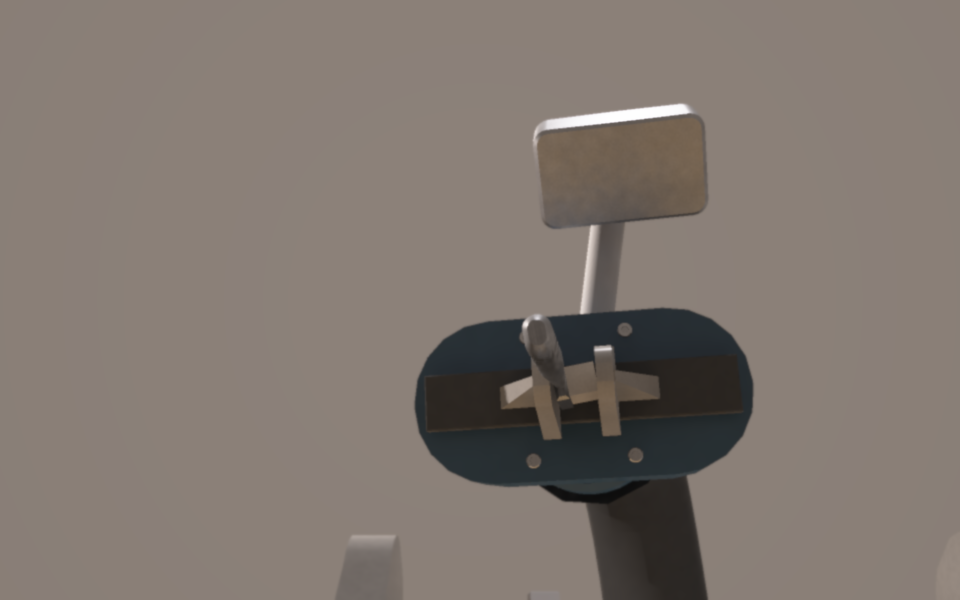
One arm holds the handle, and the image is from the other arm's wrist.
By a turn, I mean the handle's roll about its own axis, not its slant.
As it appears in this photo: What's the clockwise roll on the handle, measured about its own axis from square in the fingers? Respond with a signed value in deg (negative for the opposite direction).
-7
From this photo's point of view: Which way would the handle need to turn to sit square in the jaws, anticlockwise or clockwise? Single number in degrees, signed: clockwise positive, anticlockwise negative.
7
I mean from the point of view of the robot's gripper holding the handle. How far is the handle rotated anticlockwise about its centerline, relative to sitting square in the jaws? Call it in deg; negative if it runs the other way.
-7
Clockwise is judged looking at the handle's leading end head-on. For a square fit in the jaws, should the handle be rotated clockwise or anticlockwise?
Clockwise
